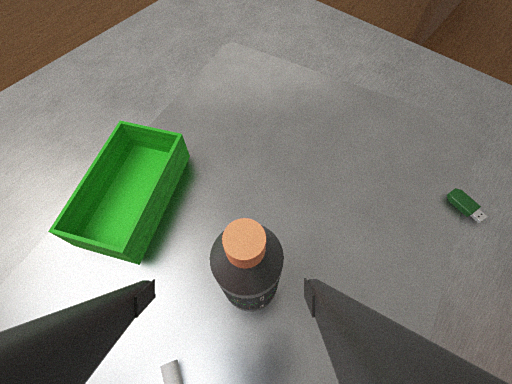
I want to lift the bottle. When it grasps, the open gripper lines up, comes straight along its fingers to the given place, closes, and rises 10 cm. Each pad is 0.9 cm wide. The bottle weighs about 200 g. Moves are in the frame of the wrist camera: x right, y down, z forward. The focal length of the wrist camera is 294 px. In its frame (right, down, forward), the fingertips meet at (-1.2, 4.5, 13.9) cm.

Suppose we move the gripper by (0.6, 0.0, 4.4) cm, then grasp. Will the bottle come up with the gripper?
No

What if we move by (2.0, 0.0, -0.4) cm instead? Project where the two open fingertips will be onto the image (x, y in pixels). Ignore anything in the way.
(197, 290) and (349, 289)

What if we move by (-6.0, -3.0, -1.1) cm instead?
(9, 227) and (169, 225)
